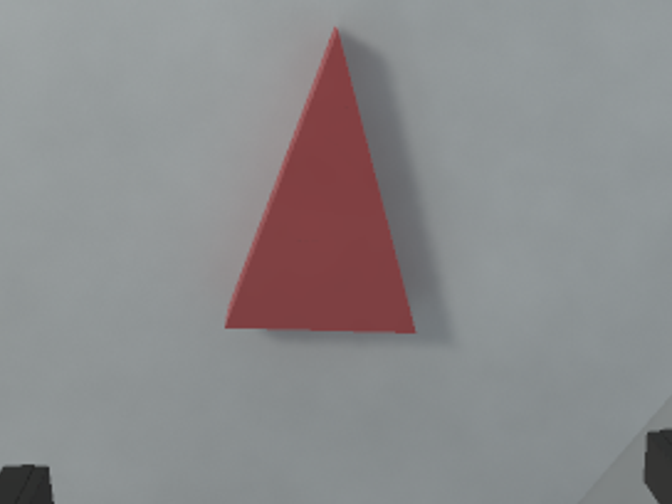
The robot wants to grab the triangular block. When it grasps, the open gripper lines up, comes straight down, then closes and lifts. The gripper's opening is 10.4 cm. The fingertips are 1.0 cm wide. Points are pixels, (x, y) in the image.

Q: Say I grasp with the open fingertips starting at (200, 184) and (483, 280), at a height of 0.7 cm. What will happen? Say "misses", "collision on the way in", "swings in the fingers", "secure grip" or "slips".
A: secure grip
